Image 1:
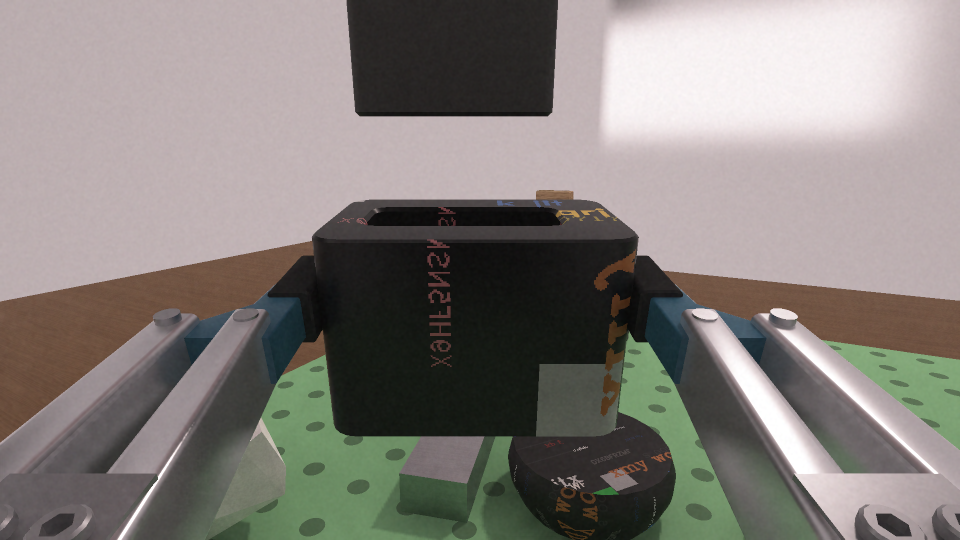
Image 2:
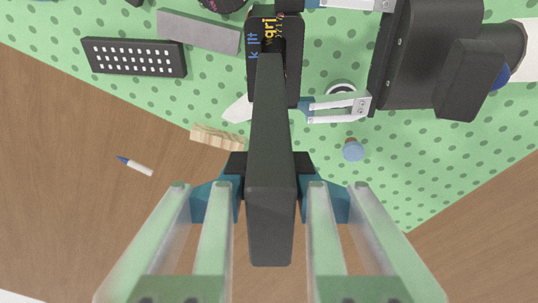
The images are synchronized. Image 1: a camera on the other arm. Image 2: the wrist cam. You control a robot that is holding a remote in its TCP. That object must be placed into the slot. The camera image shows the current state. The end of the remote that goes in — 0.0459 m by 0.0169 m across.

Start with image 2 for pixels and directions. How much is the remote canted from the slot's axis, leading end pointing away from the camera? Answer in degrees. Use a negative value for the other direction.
0
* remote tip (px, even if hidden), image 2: [269, 83]
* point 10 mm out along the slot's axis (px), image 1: [463, 176]
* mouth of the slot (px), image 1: [464, 215]
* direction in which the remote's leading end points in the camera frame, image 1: [0.00, 0.94, 0.33]
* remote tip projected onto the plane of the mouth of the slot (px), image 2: [269, 71]
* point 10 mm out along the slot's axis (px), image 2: [273, 73]
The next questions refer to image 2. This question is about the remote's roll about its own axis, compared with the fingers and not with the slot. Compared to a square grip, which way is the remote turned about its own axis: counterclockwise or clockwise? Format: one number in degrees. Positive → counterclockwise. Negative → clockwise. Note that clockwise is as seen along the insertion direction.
0
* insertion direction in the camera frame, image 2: [0.01, -0.61, 0.79]
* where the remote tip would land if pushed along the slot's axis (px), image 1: [456, 212]
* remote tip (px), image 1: [455, 115]
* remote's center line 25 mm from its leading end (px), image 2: [269, 99]
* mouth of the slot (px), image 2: [273, 69]
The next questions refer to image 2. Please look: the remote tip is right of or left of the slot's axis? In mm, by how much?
3.2 mm left
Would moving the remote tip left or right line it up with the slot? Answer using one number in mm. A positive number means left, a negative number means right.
-3.2
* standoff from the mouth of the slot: 24.2 mm
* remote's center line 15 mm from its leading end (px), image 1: [454, 48]
